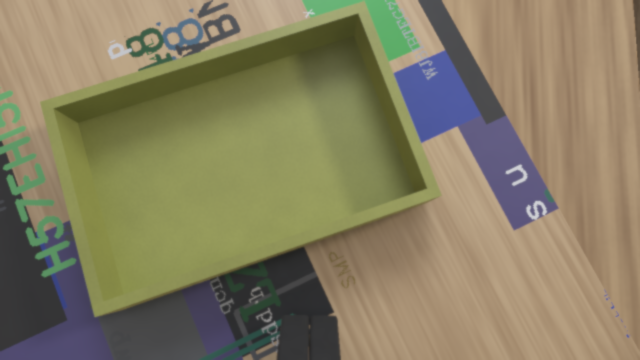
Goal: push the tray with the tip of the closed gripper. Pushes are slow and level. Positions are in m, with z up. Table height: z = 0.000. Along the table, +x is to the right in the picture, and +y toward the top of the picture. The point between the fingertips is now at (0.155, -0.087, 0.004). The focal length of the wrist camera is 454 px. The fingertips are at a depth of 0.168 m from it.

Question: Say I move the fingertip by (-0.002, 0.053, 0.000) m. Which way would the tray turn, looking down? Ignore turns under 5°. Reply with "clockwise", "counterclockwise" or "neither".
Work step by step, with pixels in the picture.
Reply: The push goes from (309, 327) to (304, 185).
In the picture, it goes mostly up.
The center of mass is at (244, 157).
The push's line passes right of the center of mass.
Pushing up, right of the center of mass, turns it counterclockwise.
Answer: counterclockwise

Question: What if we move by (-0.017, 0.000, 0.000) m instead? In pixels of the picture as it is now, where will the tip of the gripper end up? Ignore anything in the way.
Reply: (263, 327)

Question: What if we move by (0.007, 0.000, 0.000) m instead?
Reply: (328, 327)
